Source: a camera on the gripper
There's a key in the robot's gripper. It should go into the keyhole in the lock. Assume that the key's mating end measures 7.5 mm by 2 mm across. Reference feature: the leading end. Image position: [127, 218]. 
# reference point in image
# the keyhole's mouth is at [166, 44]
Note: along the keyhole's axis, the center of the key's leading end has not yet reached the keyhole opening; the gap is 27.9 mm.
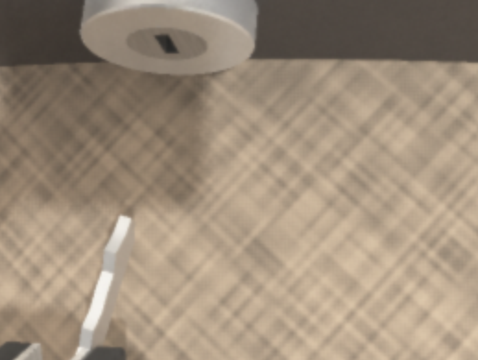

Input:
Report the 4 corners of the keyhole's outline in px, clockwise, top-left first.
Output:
[153, 34], [168, 34], [179, 53], [165, 53]

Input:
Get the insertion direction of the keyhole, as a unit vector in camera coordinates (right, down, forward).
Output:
[0.02, -0.99, 0.15]

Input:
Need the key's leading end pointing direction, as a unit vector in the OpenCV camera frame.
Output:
[0.27, -0.95, 0.16]

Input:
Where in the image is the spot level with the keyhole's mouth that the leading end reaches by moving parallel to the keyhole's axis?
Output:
[143, 55]

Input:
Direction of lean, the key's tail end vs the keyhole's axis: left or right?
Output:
Left

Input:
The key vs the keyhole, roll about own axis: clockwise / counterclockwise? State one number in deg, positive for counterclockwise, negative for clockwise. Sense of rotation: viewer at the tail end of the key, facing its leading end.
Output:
0

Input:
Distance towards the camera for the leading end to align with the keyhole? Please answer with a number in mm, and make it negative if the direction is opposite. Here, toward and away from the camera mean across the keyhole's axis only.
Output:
6.1

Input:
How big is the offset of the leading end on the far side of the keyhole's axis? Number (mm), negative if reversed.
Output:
6.1

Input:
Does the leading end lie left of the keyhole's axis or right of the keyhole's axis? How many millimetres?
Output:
Left, 3.7 mm
